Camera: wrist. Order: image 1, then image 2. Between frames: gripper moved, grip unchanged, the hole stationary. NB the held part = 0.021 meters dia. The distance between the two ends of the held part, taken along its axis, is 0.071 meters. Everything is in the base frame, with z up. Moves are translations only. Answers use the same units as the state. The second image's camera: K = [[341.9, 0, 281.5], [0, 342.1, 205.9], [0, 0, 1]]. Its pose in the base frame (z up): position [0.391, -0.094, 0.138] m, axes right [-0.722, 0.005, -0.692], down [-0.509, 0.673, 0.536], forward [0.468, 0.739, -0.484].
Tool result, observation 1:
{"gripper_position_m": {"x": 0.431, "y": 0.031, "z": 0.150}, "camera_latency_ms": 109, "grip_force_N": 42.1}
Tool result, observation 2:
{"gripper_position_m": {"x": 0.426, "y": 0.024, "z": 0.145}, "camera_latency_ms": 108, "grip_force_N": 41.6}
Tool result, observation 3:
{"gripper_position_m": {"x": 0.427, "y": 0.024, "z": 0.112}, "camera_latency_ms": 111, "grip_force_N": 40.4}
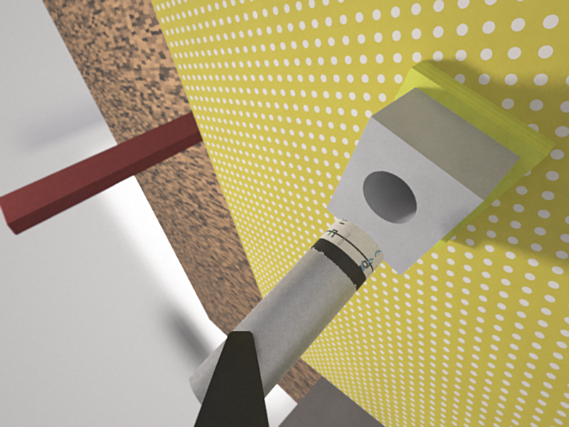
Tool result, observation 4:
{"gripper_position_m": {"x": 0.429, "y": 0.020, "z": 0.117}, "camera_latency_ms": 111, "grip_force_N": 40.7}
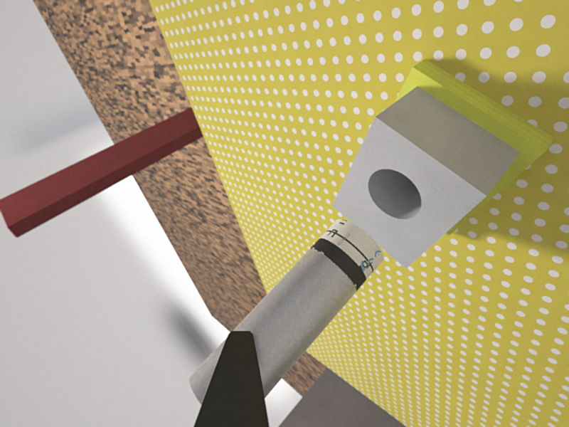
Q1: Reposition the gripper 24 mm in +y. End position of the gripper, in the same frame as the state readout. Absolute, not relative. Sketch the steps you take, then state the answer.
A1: Now at {"x": 0.429, "y": 0.020, "z": 0.117}
Move by {"x": 0.000, "y": 0.024, "z": 0.000}
x: 0.429 + 0.000 = 0.429
y: 0.020 + 0.024 = 0.044
z: 0.117 + 0.000 = 0.117
Final answer: {"x": 0.429, "y": 0.044, "z": 0.117}
